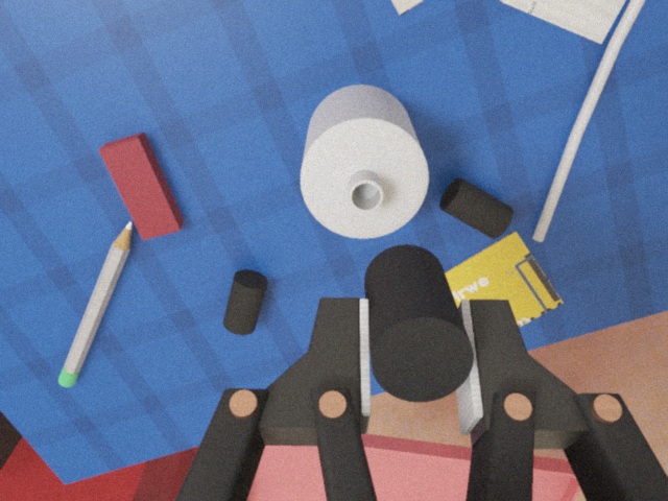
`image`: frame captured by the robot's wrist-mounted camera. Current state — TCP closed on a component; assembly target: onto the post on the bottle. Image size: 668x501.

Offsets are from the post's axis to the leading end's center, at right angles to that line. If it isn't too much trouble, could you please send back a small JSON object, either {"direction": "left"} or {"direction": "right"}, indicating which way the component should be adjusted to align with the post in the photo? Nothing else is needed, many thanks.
{"direction": "left"}
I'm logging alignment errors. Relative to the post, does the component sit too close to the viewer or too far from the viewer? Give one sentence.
It sits too close to the viewer.
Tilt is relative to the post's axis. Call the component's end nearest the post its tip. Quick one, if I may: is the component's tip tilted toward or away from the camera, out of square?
Away
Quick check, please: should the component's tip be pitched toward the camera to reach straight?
Yes
